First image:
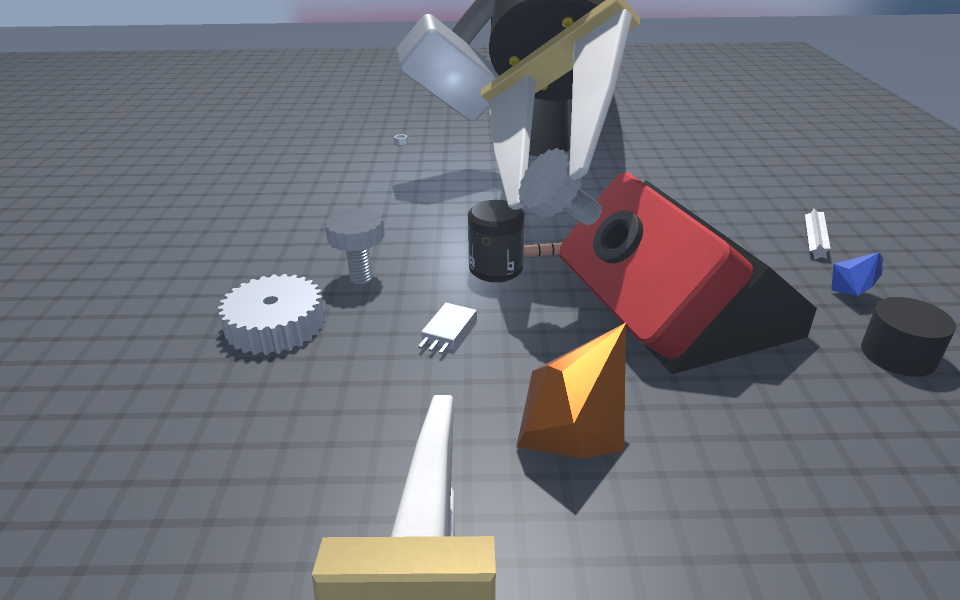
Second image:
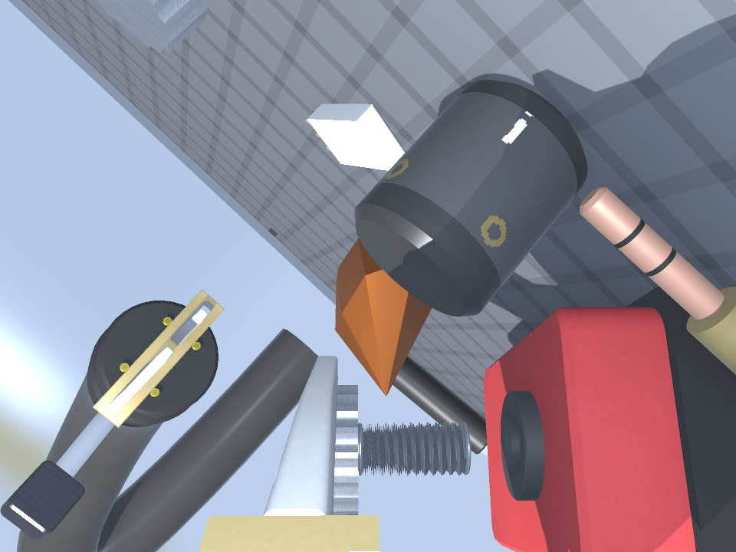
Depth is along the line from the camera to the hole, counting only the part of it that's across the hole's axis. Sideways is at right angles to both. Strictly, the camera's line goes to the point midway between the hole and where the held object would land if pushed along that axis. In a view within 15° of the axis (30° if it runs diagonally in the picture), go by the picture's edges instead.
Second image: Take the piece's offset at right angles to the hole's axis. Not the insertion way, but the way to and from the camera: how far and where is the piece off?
7 mm too close to the camera

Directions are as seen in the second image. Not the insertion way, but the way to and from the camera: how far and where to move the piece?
7 mm farther from the camera

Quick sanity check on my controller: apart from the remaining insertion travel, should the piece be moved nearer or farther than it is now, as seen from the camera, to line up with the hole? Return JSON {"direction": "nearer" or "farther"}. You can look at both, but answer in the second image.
{"direction": "farther"}

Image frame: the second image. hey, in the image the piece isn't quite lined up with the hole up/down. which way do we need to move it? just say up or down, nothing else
up

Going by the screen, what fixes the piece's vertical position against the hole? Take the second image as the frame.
Bring it higher
